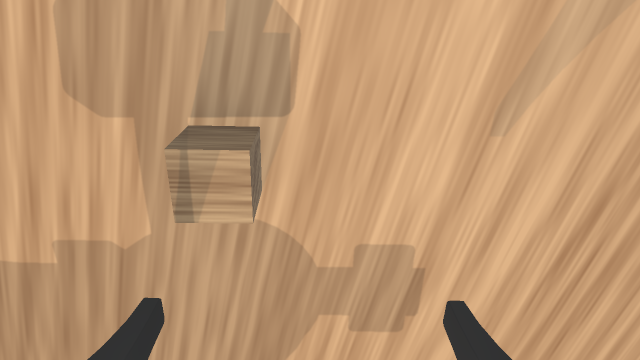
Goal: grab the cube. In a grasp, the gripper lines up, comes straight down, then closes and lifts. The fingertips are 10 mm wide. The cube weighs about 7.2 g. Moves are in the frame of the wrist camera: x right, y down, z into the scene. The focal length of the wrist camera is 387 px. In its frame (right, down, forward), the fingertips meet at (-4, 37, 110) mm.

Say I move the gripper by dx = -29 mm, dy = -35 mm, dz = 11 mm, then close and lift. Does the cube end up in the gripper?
Yes
